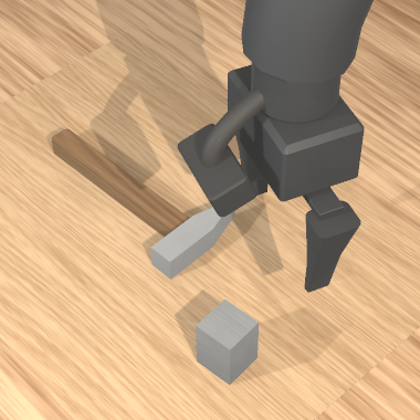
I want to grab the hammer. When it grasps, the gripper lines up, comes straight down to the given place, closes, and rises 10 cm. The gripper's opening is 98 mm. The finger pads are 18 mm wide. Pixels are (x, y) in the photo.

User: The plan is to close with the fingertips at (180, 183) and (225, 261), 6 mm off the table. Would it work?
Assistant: Yes
